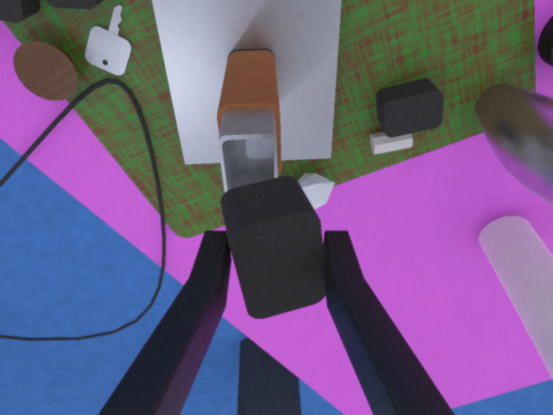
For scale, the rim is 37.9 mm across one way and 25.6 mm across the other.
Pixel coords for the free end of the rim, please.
[249, 171]
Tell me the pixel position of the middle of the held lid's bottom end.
[266, 228]
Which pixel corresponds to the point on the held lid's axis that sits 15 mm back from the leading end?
[275, 252]
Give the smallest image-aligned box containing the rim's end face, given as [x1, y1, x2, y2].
[216, 133, 278, 205]
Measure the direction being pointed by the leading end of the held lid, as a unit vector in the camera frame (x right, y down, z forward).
[-0.23, -0.53, 0.82]
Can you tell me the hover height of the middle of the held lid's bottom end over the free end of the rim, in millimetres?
37.9 mm
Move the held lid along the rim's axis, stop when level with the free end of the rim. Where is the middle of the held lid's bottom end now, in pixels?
[265, 173]
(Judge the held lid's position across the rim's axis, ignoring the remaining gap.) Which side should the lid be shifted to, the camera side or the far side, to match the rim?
The camera side, 1.1 mm.
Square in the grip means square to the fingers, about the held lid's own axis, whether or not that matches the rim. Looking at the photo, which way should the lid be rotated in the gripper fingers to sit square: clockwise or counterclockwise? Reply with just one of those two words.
clockwise
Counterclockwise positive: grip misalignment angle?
+8°
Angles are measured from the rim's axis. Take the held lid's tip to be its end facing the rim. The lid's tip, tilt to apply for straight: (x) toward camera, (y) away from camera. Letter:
x
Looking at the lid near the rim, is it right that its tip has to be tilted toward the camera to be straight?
Yes
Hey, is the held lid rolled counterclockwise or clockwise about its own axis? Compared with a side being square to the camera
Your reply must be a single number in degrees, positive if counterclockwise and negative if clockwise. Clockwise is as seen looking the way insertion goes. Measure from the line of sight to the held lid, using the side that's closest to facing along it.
-7
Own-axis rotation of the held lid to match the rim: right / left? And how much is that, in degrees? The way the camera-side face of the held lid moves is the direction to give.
right, 6°
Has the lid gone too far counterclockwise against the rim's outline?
Yes
